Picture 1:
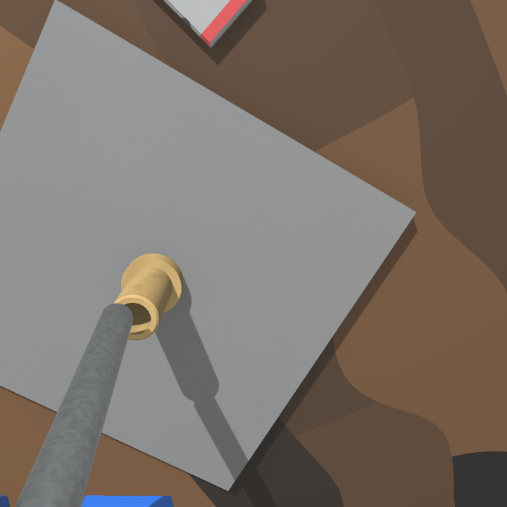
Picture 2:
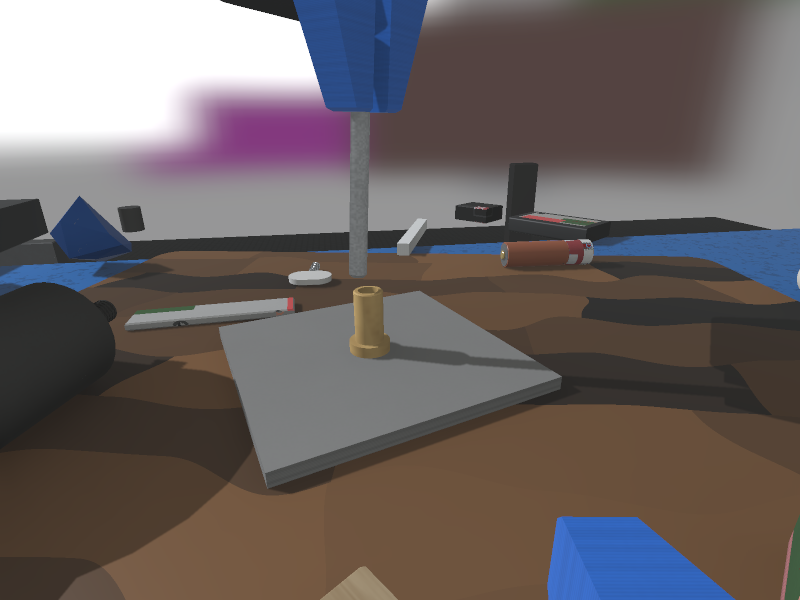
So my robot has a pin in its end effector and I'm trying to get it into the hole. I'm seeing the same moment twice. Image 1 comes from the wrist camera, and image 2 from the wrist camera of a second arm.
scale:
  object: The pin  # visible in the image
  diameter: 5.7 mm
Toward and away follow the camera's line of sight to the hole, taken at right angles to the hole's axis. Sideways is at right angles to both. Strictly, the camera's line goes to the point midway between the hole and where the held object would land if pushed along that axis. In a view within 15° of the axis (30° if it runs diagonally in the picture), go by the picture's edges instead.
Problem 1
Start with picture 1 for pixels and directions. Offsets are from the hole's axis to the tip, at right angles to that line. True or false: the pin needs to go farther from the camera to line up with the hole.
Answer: True
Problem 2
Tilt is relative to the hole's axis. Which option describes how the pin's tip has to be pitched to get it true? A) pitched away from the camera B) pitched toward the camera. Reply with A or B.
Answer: B
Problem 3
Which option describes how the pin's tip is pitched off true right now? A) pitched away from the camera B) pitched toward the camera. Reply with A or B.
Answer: A
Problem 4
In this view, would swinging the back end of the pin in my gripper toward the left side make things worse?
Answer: No
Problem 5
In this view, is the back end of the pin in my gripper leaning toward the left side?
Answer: No
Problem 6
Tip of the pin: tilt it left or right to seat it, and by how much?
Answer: Right by 5°
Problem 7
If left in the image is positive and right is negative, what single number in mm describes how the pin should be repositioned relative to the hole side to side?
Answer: -2.8 mm
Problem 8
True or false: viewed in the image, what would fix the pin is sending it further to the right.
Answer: True
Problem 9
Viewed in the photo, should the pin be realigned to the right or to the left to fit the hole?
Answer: Right
